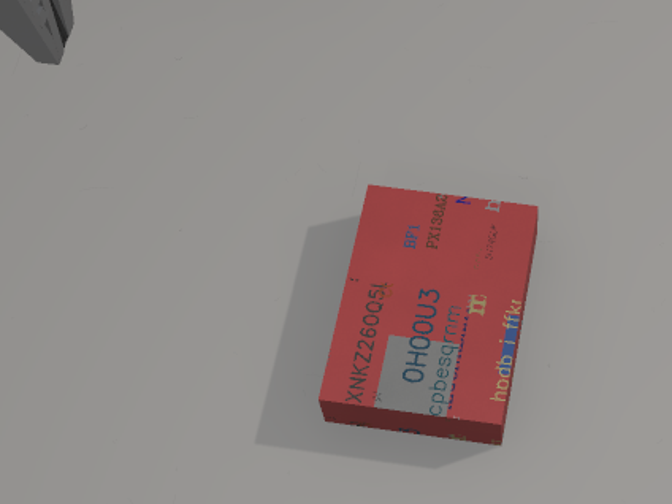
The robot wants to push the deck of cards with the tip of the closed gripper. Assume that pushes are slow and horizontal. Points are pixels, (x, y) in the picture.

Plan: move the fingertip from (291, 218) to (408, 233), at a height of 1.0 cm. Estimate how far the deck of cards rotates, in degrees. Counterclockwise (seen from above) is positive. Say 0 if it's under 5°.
-16
